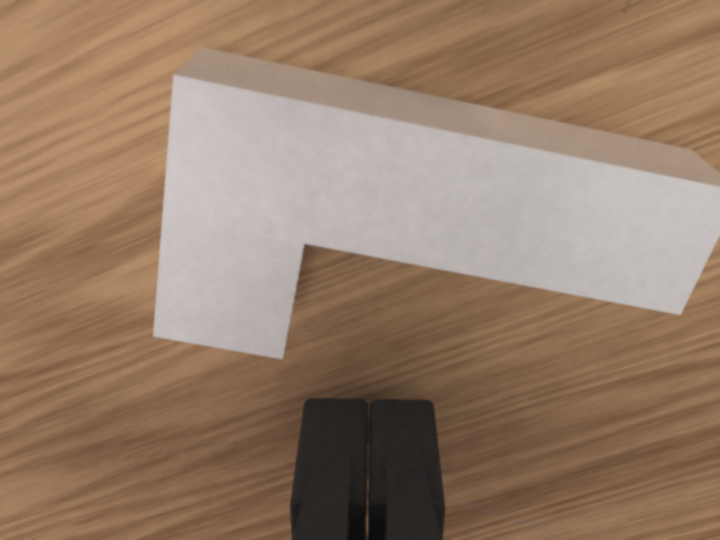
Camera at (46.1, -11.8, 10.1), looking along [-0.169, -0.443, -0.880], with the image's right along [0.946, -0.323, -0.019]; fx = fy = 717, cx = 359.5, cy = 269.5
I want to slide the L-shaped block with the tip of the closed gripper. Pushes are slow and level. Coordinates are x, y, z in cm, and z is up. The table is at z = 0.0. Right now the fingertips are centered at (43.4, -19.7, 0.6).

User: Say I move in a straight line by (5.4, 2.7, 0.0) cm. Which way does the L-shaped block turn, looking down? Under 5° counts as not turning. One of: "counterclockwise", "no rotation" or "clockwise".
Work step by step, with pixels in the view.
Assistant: The push goes from (368, 436) to (666, 208).
In the view, it goes mostly right.
The center of mass is at (395, 199). Projected to the push's height, it's at (395, 193).
The push's line passes below the center of mass.
Pushing right, below the center of mass, turns it counterclockwise.
Answer: counterclockwise
